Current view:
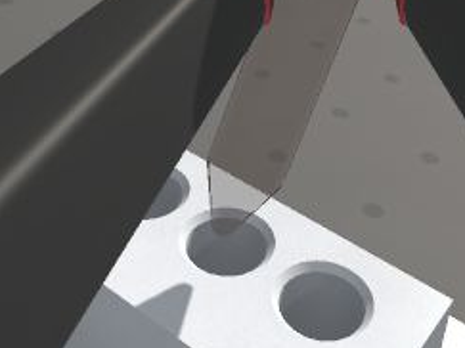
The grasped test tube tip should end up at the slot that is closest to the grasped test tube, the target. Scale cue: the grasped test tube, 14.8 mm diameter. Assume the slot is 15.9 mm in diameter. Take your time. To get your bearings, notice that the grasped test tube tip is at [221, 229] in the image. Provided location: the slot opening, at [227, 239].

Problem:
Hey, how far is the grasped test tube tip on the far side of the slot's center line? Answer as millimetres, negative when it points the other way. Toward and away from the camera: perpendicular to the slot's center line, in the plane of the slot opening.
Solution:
-5.5

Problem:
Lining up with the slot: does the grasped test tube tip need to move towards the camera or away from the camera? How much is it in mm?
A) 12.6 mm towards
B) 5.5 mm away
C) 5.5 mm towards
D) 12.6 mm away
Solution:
B

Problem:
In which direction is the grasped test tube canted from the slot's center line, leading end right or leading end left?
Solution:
Left

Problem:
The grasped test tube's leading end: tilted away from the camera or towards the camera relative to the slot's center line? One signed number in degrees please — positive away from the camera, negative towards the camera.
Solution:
-5

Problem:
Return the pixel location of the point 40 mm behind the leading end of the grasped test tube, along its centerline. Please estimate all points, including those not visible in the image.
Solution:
[297, 37]

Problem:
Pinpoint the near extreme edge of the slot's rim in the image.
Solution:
[224, 270]

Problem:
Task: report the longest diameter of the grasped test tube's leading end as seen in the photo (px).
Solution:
20 px

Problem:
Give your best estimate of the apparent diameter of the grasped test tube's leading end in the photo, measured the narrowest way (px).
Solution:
12 px

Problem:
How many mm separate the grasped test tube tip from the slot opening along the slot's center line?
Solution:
7.0 mm

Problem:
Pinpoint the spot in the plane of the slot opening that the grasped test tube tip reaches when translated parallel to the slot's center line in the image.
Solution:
[217, 260]
